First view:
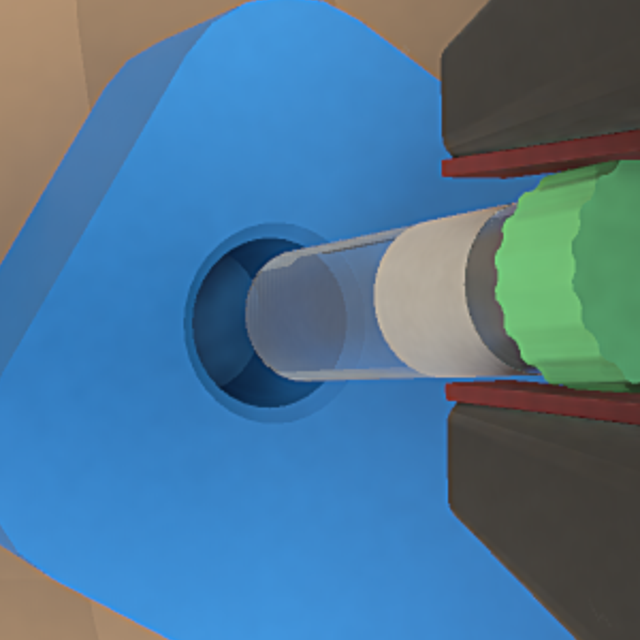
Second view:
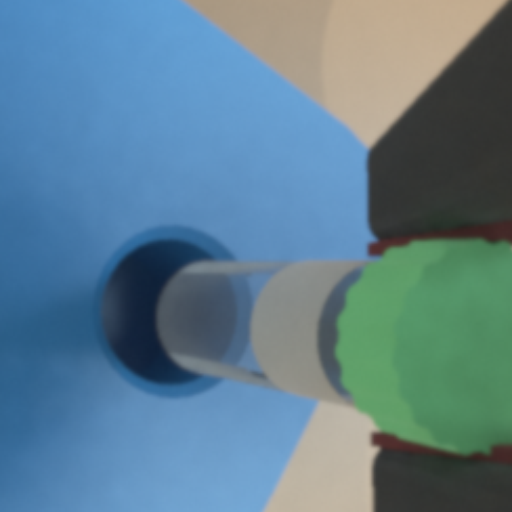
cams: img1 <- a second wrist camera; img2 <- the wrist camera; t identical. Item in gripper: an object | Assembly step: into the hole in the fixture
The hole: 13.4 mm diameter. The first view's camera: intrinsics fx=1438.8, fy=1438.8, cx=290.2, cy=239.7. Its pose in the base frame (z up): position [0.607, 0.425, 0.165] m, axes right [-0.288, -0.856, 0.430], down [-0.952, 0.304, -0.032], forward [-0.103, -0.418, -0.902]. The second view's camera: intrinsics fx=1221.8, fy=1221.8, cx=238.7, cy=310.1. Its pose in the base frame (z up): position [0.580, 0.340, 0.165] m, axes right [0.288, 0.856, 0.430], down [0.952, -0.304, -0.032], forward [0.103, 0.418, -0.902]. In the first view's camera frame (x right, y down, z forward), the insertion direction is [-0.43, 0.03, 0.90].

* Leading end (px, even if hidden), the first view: (299, 316)
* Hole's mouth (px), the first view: (277, 322)
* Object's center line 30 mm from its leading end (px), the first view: (540, 286)
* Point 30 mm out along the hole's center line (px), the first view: (491, 332)
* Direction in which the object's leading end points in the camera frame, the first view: [-0.45, 0.10, 0.89]
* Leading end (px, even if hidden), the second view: (205, 316)
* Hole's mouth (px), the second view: (175, 311)
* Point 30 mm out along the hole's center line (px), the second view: (344, 297)
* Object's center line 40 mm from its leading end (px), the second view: (478, 346)
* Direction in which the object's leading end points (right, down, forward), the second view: [-0.41, -0.04, 0.91]
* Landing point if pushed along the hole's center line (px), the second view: (182, 318)
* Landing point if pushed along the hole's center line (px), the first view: (269, 315)
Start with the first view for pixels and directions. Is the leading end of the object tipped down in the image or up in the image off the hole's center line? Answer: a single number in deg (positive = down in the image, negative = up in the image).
4
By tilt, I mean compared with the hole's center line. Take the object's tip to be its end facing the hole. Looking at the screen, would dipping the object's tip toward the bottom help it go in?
No
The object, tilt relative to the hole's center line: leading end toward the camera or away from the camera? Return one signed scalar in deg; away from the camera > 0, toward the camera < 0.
-1
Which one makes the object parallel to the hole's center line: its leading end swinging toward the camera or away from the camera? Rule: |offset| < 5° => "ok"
ok
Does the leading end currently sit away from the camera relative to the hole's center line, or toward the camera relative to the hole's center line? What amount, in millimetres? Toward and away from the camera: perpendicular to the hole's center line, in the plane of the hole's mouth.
Toward, 0.7 mm
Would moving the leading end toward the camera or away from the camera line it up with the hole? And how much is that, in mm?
Away, 0.7 mm
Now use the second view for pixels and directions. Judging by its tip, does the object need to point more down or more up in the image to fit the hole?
down
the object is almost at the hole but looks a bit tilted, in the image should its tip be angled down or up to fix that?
its tip should be angled down.
